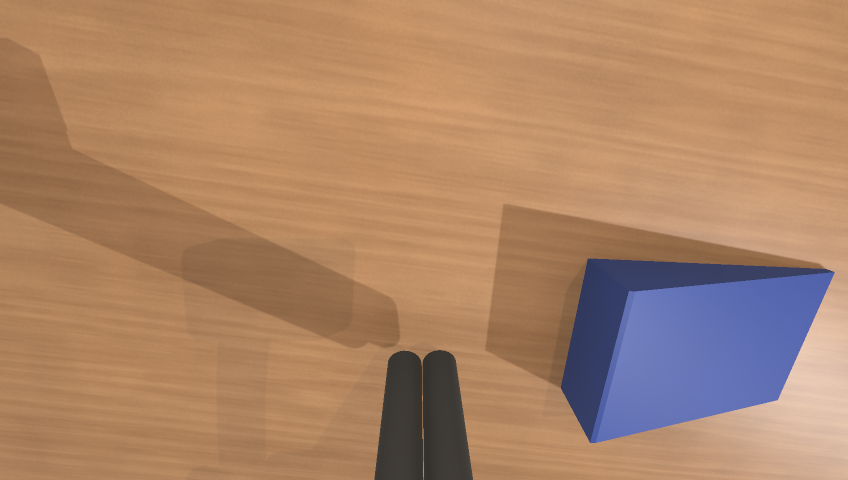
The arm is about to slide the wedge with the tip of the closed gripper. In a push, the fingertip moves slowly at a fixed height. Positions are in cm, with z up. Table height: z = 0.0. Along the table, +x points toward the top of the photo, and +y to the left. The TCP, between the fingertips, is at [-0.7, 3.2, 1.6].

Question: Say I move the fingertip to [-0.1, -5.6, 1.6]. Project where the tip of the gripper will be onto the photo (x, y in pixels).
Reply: [669, 358]

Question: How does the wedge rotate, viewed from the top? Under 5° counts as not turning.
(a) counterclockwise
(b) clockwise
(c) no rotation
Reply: c

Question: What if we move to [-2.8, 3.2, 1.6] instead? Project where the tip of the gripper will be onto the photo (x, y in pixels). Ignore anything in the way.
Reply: [422, 421]

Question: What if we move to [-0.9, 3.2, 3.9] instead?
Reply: [422, 433]

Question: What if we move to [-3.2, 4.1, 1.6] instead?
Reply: [398, 430]

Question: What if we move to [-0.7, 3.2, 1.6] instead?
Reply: [422, 374]
